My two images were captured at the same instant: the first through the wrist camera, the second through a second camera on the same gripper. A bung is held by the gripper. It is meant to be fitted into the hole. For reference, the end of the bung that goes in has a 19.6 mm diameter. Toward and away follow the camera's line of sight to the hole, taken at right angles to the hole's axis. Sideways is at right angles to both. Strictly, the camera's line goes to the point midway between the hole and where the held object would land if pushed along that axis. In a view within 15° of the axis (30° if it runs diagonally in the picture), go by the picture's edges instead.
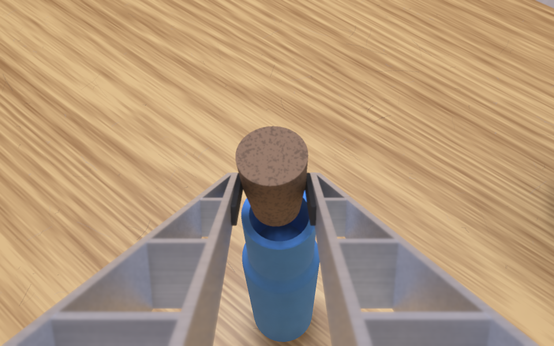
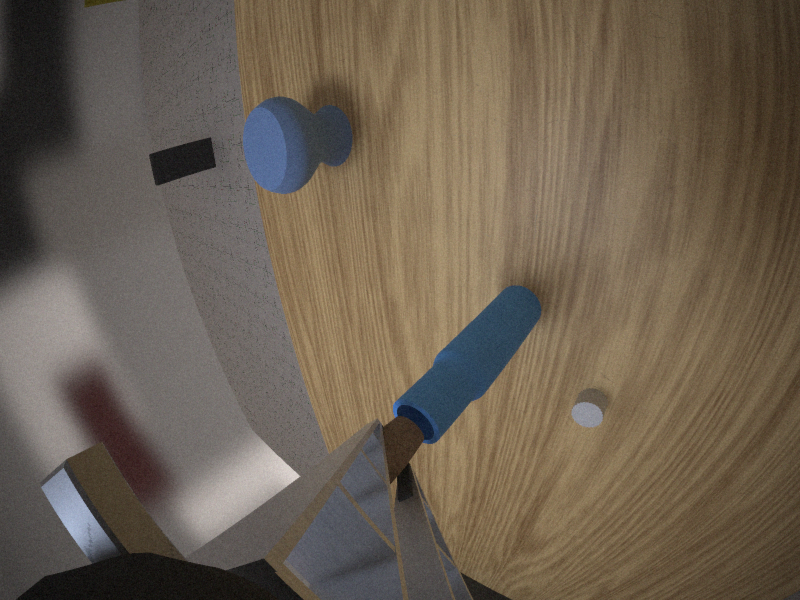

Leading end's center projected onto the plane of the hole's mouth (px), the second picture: (414, 424)

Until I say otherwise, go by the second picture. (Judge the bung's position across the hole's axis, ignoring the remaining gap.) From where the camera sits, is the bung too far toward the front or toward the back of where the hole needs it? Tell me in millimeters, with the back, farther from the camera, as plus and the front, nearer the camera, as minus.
+2 mm

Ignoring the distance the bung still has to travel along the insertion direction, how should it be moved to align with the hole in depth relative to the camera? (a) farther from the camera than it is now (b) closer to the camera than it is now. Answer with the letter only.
b
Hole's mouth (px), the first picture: (279, 213)
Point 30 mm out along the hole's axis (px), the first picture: (277, 165)

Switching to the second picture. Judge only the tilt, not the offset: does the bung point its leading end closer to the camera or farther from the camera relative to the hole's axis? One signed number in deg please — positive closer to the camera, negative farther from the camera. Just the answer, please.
2

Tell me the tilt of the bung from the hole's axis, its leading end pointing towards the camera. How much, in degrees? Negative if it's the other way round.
2
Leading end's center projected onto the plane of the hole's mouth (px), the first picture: (276, 209)
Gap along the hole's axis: 3 mm
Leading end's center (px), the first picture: (276, 204)
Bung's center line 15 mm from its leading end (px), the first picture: (274, 180)
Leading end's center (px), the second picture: (409, 429)
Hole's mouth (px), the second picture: (414, 422)

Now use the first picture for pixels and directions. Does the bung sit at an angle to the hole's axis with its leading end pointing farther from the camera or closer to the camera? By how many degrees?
2 degrees closer

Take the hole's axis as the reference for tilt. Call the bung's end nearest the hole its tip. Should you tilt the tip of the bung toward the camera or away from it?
away

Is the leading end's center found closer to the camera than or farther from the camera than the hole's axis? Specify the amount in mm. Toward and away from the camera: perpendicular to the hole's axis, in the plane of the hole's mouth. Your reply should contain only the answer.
2 mm farther

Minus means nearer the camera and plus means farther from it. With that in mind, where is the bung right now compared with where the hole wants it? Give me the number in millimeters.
+2 mm
